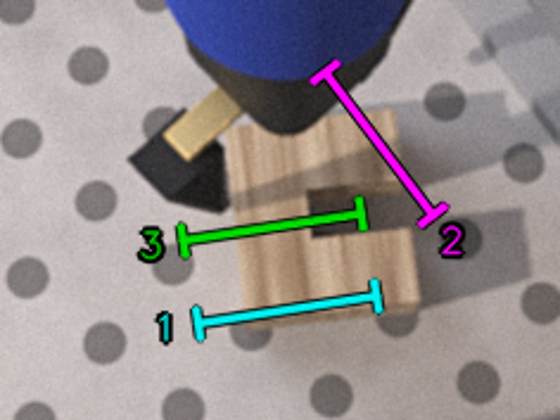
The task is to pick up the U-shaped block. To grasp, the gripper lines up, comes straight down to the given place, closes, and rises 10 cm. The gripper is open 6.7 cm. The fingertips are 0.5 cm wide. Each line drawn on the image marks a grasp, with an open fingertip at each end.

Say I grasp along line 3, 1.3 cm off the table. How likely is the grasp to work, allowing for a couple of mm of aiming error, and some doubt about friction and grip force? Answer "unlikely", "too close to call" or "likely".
likely
